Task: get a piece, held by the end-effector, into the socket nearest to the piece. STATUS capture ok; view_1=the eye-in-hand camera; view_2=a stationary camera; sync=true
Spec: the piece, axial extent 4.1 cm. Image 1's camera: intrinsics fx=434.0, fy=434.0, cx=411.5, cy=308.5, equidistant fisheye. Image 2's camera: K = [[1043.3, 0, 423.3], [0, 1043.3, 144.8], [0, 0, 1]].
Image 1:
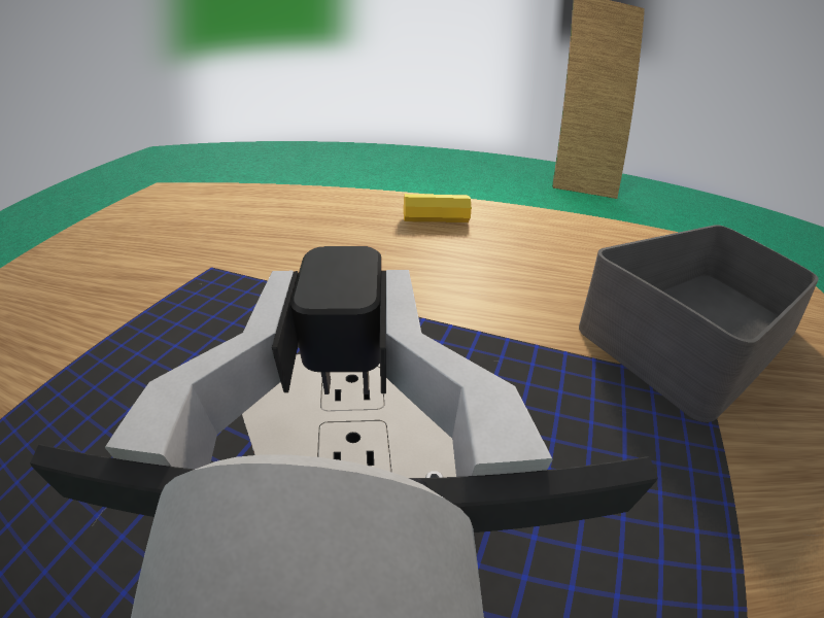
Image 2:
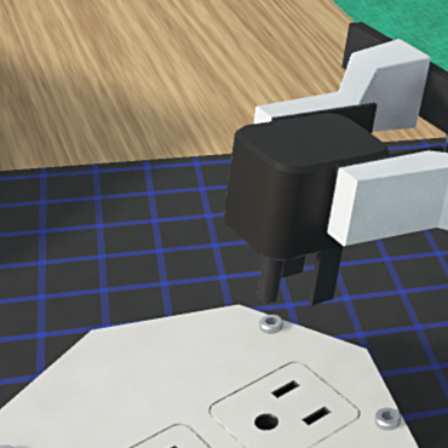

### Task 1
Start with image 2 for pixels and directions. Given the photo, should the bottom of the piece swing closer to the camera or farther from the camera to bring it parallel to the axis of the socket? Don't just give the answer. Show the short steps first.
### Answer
Bottom at (287, 293)
30 mm back along its center line: (306, 182)
If it were straight, that would be at (290, 185)
The difference has a component of 4.6 px farther from the camera
At about 2.32 px/mm, that's 4.6 / 2.32 = 2.0 mm
Its rear end leans asin(2.0 / 30) = 4° that way, so its bottom points closer to the camera
Final answer: Farther

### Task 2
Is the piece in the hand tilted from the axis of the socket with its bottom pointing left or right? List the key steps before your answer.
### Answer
Bottom at (287, 293)
30 mm back along its center line: (306, 182)
If it were straight, that would be at (290, 185)
The difference has a component of 16.2 px right
At about 4.49 px/mm, that's 16.2 / 4.49 = 3.6 mm
Its rear end leans asin(3.6 / 30) = 7° that way, so its bottom points left
Final answer: Left

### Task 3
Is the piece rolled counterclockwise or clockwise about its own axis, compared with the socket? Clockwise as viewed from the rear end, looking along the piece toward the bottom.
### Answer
Clockwise
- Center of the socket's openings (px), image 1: (353, 448)
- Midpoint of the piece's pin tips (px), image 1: (348, 376)
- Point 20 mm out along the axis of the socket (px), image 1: (350, 412)
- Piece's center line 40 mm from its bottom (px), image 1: (338, 277)
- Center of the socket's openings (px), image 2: (285, 411)
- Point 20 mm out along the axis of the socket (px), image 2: (286, 350)
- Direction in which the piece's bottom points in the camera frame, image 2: [-0.19, 0.89, 0.41]
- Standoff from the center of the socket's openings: 37.4 mm
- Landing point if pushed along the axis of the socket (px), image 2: (284, 411)
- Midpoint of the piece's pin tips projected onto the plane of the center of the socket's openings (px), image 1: (353, 448)

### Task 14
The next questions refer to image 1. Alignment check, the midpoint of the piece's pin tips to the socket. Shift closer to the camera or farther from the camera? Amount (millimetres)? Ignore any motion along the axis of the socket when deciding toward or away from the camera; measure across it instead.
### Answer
Closer, 0.1 mm
